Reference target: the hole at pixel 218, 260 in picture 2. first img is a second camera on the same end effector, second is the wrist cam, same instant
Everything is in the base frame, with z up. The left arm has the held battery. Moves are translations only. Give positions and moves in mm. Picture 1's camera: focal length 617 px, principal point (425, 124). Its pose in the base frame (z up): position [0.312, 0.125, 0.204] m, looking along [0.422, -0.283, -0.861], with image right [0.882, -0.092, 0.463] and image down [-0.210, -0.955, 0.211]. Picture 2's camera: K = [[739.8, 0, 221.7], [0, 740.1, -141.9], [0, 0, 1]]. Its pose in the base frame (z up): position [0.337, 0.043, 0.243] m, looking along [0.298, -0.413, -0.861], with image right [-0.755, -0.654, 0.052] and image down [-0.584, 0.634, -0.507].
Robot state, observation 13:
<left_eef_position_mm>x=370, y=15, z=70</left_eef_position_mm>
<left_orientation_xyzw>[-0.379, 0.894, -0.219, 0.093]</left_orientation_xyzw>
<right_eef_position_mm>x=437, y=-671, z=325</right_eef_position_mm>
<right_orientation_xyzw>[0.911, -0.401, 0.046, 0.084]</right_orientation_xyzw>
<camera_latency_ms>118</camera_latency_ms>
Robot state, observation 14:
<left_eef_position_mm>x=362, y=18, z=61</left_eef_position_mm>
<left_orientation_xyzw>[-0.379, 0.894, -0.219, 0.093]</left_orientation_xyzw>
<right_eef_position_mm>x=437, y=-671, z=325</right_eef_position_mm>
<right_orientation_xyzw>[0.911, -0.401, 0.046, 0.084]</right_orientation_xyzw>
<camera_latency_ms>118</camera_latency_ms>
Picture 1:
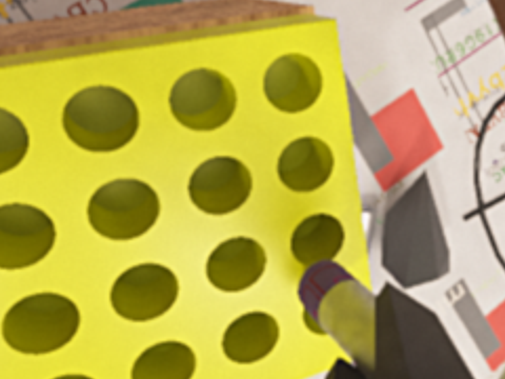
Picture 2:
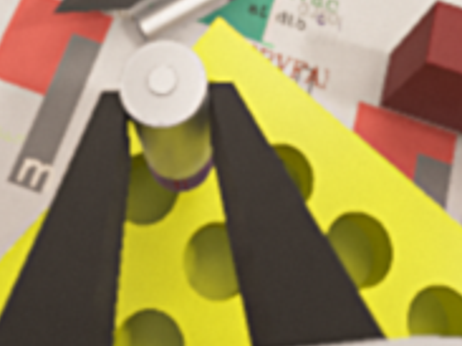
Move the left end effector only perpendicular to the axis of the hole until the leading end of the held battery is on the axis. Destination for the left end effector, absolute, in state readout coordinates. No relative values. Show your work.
Now at x=362, y=18, z=61
Move by x=-25, y=12, z=0
x: 362 - 25 = 337
y: 18 + 12 = 30
z: 61 + 0 = 61
Answer: x=337, y=30, z=61

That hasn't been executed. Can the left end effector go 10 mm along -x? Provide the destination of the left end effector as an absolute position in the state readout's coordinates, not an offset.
x=352, y=18, z=61
